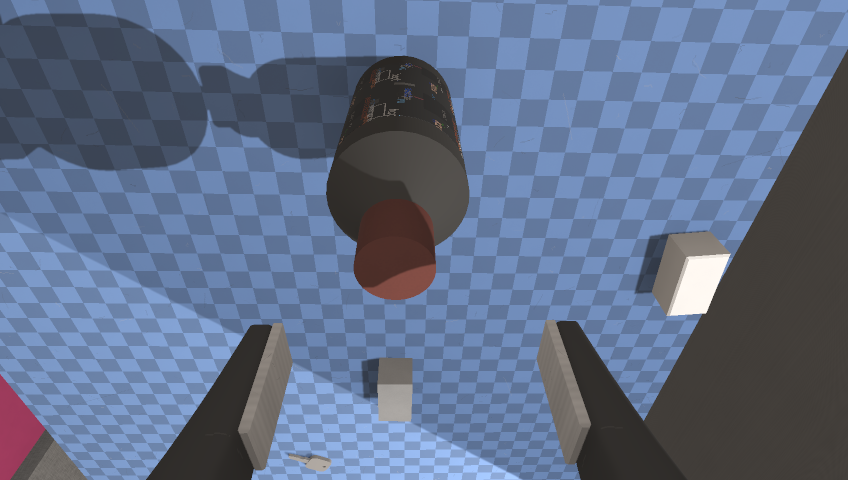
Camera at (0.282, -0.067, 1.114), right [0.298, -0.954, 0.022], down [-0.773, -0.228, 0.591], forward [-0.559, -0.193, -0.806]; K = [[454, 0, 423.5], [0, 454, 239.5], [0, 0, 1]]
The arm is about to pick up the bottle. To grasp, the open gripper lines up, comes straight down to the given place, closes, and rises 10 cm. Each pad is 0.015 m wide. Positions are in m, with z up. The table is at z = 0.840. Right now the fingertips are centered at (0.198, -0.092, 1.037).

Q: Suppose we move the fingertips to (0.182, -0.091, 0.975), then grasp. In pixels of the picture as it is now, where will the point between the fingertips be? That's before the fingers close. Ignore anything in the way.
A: (399, 242)

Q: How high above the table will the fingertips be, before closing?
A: 0.135 m

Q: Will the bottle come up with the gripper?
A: Yes.

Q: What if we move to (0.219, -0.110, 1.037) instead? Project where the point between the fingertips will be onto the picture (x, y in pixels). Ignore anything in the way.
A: (513, 294)

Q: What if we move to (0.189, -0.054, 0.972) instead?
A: (305, 197)

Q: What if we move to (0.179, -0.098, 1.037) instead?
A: (415, 389)

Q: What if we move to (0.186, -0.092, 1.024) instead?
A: (402, 333)

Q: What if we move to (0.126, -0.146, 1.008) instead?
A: (489, 423)

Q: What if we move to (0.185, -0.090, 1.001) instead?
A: (395, 280)

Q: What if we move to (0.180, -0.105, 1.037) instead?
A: (441, 391)

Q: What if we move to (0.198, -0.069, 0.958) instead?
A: (355, 168)
